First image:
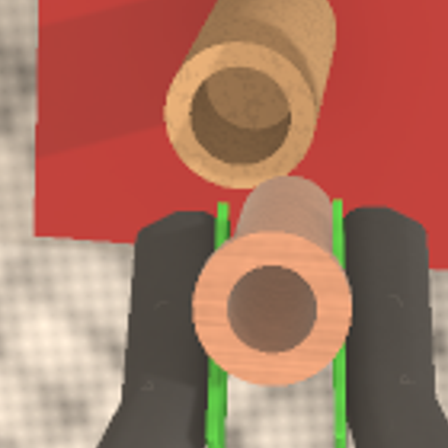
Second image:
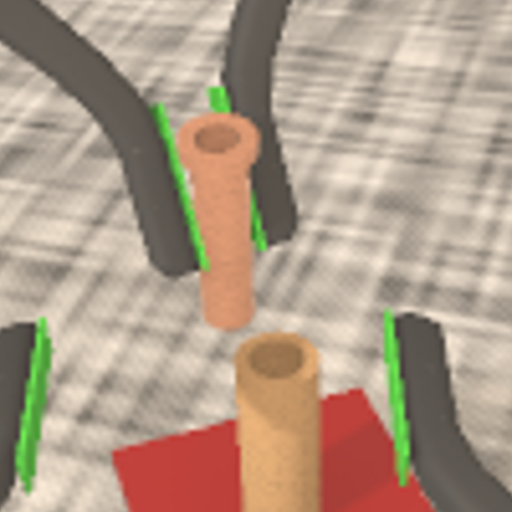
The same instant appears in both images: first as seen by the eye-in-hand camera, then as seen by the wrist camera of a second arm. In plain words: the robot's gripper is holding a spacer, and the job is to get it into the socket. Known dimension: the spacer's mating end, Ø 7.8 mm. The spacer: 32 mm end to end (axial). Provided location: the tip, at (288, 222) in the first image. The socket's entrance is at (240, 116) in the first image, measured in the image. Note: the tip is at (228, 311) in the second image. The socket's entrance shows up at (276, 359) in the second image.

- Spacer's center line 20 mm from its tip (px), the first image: (278, 272)
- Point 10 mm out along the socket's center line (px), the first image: (227, 148)
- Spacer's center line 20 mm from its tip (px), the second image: (221, 209)
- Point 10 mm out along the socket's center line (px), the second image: (274, 305)
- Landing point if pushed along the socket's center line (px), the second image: (230, 336)
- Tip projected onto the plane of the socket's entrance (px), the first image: (292, 204)

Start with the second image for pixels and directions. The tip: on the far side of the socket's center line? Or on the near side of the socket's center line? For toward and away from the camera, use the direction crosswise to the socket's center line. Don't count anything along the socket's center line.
Far side

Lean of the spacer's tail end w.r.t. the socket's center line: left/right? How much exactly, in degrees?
0.2° right

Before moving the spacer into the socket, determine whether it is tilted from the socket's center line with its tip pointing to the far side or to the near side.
Far side

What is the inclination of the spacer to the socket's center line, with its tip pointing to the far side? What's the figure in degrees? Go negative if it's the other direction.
7.6

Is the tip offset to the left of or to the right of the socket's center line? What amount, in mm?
6.7 mm left

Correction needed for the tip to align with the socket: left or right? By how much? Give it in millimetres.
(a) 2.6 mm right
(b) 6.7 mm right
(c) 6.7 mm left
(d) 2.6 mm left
b
